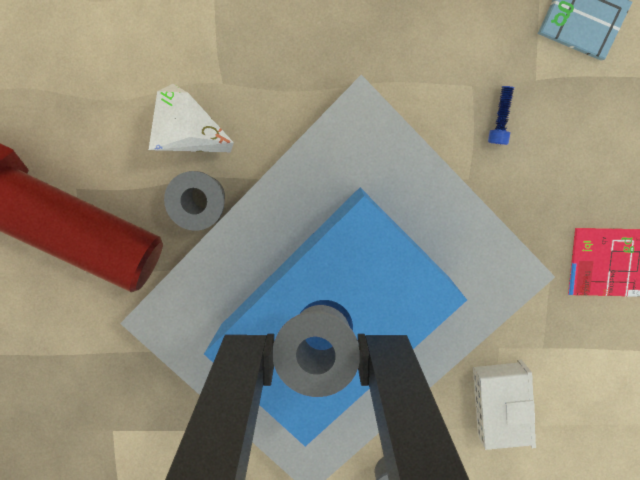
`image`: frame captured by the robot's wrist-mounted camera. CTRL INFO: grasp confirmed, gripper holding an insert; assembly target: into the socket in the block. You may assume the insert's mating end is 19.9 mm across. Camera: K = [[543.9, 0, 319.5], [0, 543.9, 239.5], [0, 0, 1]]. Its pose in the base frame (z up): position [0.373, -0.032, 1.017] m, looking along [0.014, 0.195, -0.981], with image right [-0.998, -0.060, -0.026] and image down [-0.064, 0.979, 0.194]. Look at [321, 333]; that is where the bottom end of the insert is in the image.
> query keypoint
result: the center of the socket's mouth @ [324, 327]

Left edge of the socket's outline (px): [296, 325]
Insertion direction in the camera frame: [0.03, -0.19, 0.98]
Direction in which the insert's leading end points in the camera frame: [0.08, -0.16, 0.98]
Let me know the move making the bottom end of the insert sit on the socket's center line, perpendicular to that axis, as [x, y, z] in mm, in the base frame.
[-1.1, 8.6, 0.0]
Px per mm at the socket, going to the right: 2.5
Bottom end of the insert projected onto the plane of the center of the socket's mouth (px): [323, 306]
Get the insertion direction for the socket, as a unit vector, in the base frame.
[0.00, 0.00, -1.00]
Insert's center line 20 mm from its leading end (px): [316, 354]
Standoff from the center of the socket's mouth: 29.5 mm
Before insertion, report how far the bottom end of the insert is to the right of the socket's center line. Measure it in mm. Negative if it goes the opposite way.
-1.0
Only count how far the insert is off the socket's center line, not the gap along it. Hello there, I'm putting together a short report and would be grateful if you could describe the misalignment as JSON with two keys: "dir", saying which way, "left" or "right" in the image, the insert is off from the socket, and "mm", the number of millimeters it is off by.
{"dir": "left", "mm": 1.0}
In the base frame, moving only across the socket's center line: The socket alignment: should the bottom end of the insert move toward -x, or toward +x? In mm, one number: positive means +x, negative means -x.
-1.1
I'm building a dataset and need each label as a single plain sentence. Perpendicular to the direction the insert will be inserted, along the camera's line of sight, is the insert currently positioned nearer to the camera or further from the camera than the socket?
It is positioned nearer to the camera.
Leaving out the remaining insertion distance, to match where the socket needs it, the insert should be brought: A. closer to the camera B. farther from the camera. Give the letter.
B
